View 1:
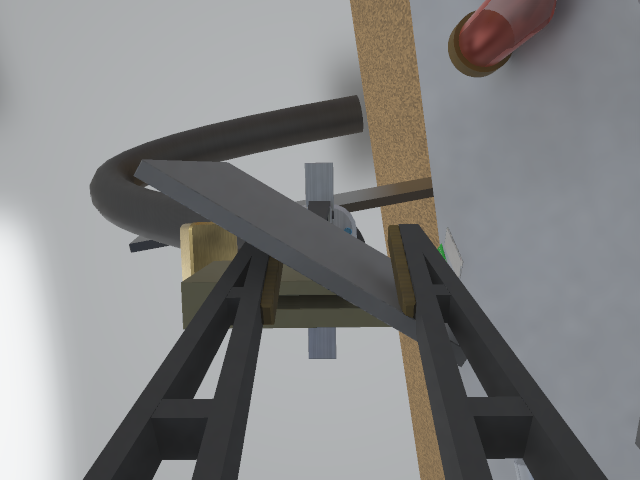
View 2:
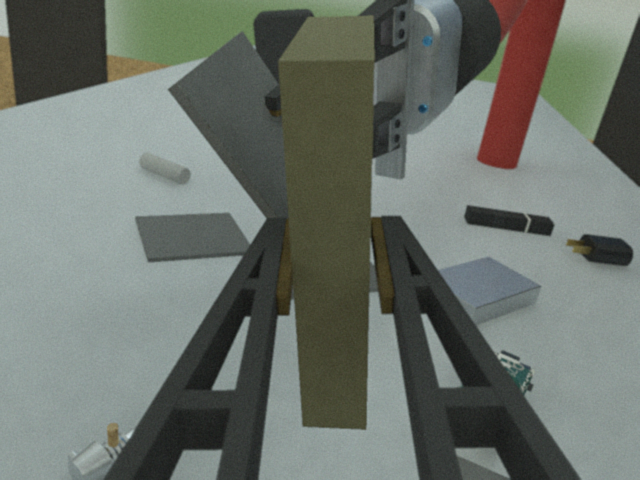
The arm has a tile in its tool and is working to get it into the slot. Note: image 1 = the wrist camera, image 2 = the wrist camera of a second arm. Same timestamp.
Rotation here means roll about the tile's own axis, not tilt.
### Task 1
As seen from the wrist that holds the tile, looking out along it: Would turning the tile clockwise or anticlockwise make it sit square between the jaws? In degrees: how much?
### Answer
anticlockwise, 31.6 degrees
